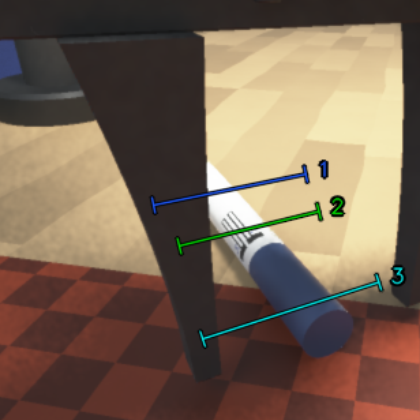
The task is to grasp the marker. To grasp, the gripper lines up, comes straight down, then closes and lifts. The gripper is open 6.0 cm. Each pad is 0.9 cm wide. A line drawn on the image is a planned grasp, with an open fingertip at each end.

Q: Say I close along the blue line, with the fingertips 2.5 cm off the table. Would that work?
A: No
